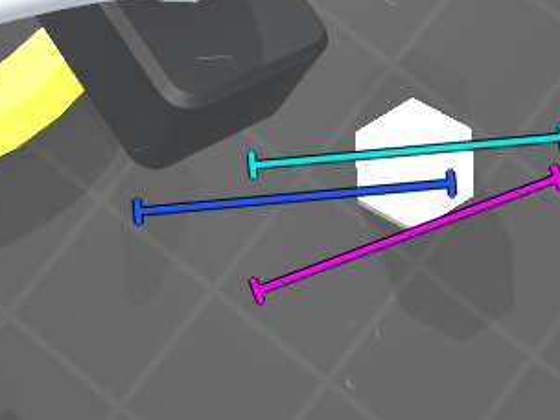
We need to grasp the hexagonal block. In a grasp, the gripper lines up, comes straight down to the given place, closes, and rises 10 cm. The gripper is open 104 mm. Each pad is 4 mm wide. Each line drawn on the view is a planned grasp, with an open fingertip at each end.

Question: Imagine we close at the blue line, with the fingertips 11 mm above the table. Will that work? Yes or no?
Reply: No
